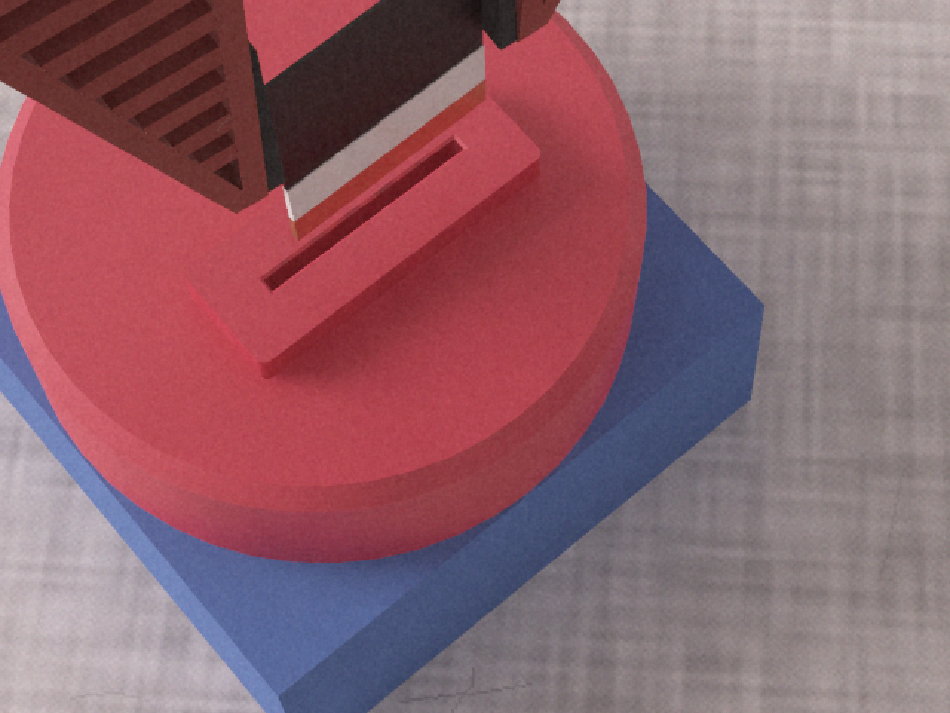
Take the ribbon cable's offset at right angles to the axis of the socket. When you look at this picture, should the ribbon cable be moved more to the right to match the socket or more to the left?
left
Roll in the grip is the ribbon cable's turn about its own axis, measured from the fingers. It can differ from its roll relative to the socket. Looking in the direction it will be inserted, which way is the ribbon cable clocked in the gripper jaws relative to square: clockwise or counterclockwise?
Counterclockwise
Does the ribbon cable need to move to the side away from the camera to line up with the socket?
No
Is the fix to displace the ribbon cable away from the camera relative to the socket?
No
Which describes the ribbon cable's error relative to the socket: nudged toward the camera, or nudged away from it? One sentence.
It's nudged away from the camera.
